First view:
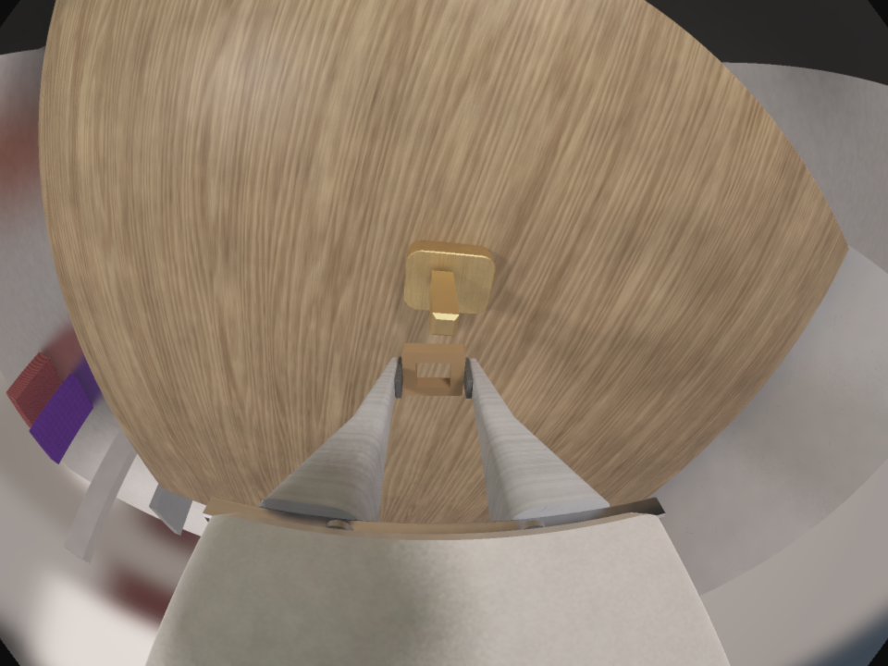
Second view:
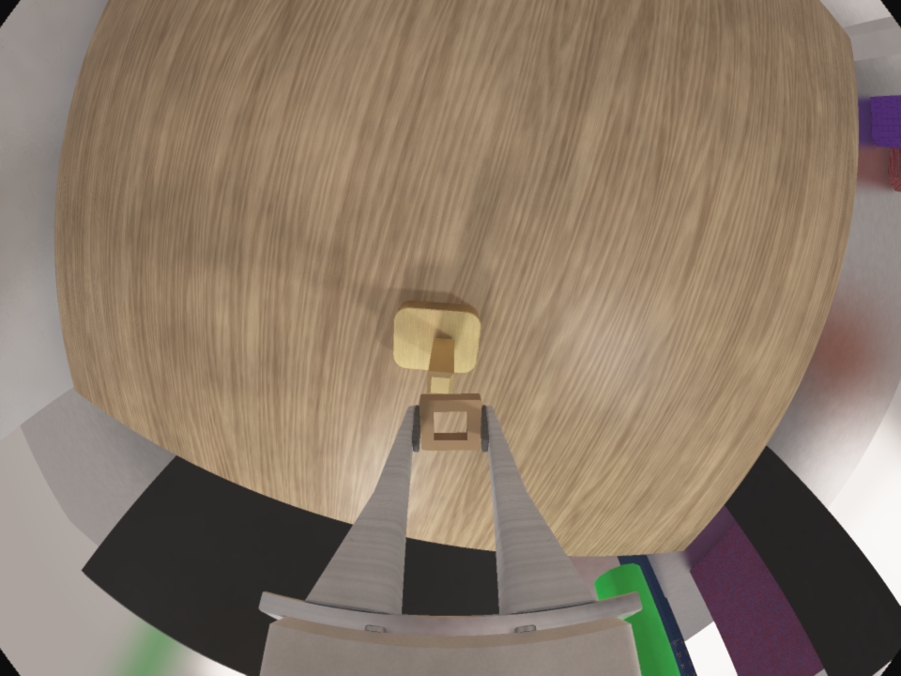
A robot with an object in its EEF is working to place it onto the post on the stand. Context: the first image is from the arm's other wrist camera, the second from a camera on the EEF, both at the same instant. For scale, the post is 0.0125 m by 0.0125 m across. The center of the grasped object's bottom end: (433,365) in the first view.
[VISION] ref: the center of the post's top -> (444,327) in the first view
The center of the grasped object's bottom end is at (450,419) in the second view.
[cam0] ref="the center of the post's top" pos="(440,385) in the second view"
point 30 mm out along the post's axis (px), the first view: (447,370)
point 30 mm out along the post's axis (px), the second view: (436,421)
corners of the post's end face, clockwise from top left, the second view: (431,376), (449,378), (448,394), (430,392)
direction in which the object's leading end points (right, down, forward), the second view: [-0.01, -0.31, 0.95]
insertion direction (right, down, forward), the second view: [0.01, -0.35, 0.94]
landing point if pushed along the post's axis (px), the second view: (451,386)
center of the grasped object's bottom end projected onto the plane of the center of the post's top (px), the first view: (433,326)
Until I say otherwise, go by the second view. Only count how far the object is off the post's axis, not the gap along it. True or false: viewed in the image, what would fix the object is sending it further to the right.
False
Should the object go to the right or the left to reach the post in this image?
The left
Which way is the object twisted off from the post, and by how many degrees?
Counterclockwise, 5°
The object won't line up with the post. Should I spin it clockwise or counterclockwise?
Spin it 5° clockwise.
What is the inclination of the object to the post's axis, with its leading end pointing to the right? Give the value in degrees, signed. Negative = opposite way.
-1
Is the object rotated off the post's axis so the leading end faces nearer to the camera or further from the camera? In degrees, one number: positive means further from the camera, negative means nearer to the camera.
+2
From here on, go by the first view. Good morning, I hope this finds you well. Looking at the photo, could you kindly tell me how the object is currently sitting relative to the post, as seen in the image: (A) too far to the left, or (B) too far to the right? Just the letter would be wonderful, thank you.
A
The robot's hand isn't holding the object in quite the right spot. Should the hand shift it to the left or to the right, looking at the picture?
It should shift it to the right.
